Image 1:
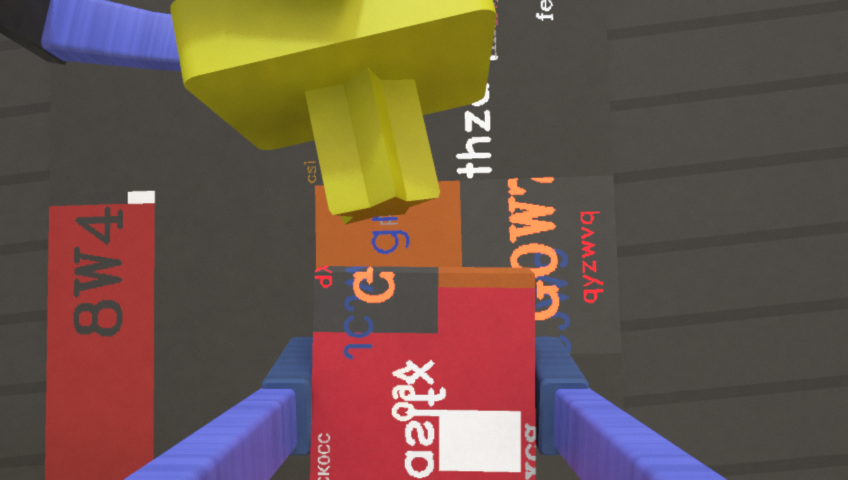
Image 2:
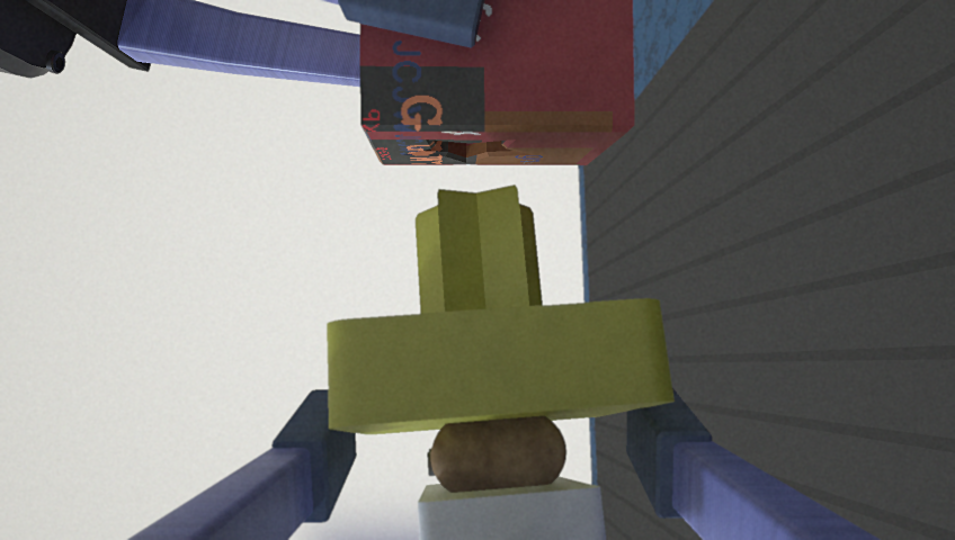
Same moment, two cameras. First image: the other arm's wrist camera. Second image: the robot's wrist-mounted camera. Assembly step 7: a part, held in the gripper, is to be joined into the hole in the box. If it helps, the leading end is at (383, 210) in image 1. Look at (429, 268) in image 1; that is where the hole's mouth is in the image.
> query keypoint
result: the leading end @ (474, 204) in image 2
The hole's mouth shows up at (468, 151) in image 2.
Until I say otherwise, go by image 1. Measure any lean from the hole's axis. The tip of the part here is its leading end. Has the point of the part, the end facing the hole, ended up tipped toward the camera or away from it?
Toward the camera

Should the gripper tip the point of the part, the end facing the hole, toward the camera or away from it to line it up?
Away from it

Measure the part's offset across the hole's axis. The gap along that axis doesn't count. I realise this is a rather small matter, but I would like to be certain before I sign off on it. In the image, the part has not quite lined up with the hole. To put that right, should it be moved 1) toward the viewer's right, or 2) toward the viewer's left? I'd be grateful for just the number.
1

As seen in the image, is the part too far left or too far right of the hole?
Too far left

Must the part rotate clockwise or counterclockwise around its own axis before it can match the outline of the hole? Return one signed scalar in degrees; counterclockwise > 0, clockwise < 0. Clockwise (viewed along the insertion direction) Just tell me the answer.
0

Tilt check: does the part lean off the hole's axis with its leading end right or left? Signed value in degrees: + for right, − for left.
13

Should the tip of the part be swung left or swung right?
It should be swung left.

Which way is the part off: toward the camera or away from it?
Away from the camera, 1.3 mm.
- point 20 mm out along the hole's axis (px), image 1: (430, 166)
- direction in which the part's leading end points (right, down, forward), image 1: [0.22, 0.97, -0.12]
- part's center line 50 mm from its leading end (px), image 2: (498, 490)
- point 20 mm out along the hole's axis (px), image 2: (469, 253)
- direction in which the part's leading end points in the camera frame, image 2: [-0.08, -0.97, 0.24]
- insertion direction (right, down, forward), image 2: [-0.01, -1.00, 0.02]
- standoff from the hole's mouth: 11.4 mm
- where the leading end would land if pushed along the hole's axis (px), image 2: (474, 141)
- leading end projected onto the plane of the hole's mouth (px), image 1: (382, 267)

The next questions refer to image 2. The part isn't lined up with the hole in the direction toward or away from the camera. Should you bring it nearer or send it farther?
Farther

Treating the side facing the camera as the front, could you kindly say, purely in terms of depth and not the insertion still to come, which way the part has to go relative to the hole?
Toward the back

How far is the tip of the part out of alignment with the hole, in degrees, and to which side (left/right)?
4 degrees, left

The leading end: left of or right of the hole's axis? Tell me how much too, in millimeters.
right, 1.1 mm

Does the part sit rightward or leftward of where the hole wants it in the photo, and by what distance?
Rightward, 1.1 mm
